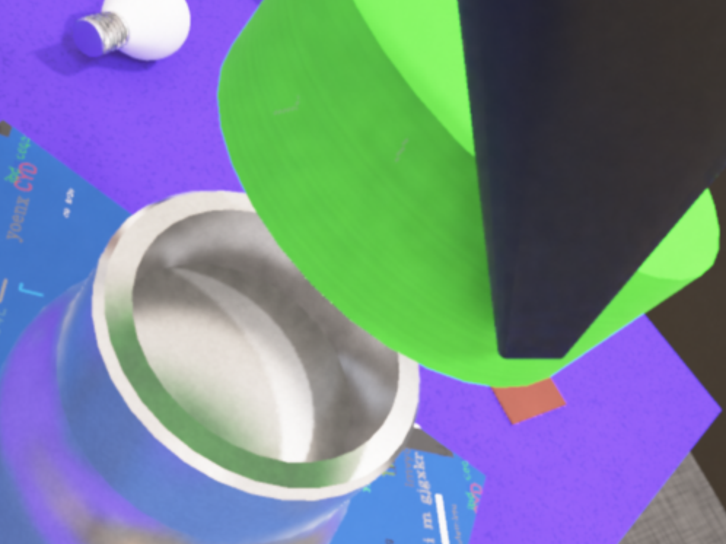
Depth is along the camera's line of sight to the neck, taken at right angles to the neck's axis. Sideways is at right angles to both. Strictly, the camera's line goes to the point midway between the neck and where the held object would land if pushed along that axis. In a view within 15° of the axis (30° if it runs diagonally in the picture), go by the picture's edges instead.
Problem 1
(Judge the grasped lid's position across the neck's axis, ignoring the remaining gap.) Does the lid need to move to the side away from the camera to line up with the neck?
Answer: No

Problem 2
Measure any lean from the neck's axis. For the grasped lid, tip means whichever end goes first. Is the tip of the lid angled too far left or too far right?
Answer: Too far left

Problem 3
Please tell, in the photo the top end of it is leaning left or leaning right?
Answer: right

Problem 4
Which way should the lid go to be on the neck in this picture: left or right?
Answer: left
